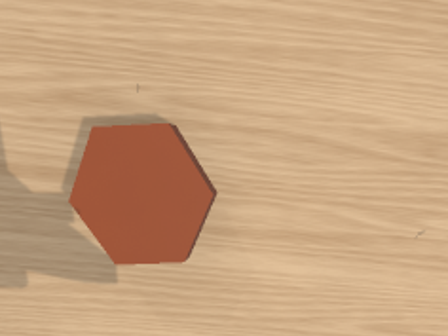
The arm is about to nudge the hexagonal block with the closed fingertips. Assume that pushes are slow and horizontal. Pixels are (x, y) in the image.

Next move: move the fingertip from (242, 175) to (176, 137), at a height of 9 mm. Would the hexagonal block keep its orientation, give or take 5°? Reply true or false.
false
